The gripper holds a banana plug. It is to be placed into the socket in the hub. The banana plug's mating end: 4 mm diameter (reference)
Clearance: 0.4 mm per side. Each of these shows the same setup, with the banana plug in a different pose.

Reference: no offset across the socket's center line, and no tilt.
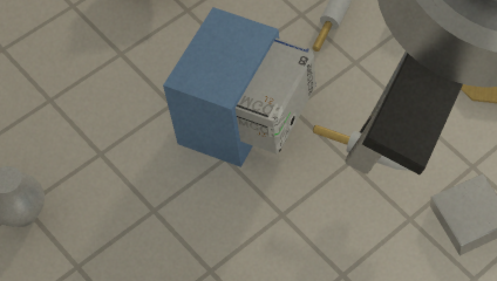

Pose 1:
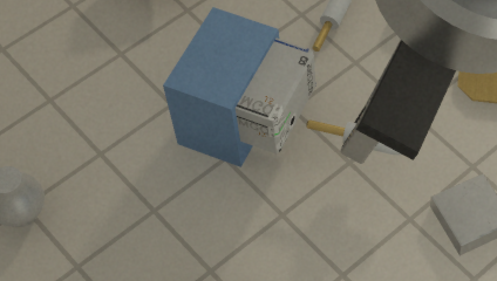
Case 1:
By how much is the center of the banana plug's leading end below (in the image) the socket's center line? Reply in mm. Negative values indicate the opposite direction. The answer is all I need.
-1.0

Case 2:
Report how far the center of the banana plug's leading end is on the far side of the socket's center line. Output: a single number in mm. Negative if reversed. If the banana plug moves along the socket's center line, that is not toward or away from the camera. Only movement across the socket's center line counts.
2.1

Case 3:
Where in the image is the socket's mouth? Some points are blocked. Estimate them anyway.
(292, 120)

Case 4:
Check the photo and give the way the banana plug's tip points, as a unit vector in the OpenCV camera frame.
[-0.97, -0.22, 0.10]
